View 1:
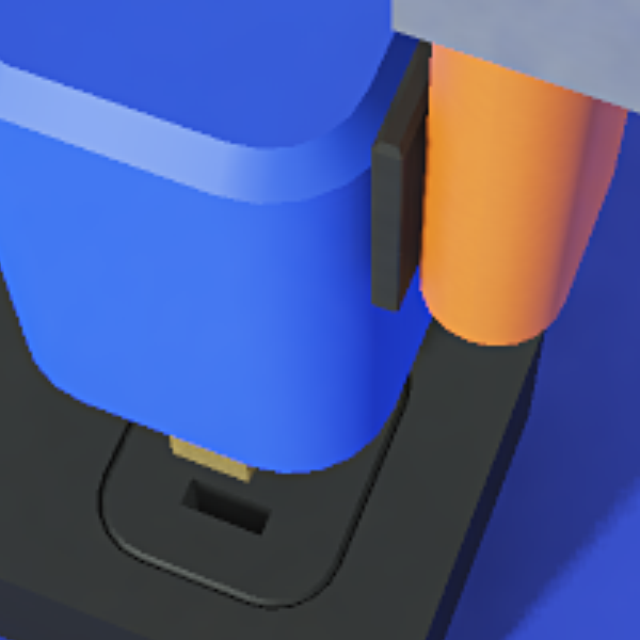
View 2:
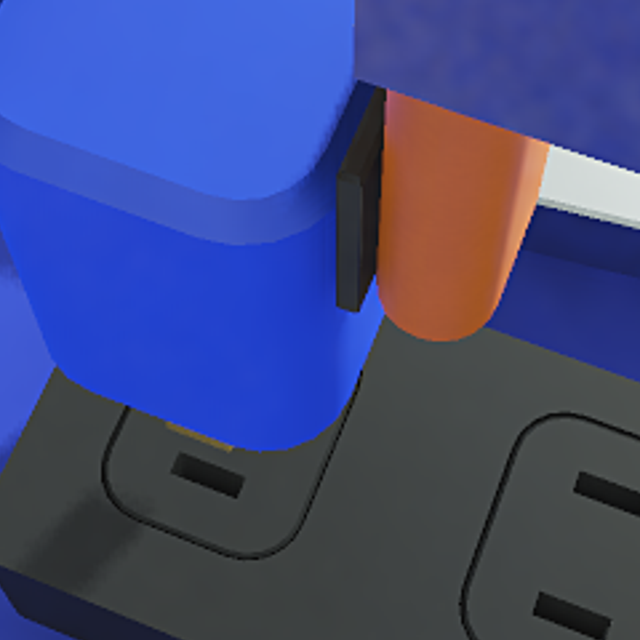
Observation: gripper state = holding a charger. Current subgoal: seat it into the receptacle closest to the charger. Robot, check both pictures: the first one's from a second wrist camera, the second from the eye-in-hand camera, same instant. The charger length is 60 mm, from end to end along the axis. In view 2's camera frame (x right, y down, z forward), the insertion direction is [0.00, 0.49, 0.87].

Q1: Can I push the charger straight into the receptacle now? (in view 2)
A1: Yes. It's lined up and straight, so push it straight in.
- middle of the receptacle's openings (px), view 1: (256, 438)
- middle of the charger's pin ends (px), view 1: (247, 388)
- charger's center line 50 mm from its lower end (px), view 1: (205, 53)
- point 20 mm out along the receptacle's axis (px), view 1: (244, 343)
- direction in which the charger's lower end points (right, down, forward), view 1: [0.00, 0.51, 0.86]
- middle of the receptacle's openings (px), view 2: (233, 417)
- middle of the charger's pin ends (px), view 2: (229, 373)
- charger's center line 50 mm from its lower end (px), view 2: (191, 111)
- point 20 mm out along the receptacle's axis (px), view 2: (222, 340)
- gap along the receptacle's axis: 1.14 cm
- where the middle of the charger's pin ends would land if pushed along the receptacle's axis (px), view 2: (235, 415)
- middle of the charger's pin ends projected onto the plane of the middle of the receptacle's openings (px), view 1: (254, 440)
